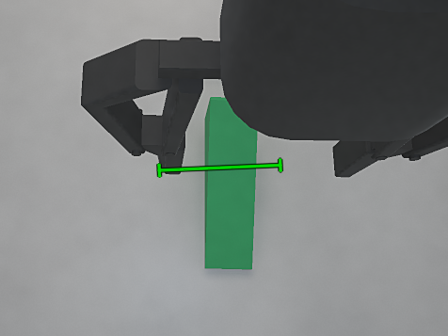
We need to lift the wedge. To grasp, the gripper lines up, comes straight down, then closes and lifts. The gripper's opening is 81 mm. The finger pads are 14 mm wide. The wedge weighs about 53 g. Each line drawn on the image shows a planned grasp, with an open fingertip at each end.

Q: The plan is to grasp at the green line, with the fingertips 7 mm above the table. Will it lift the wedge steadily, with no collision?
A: Yes
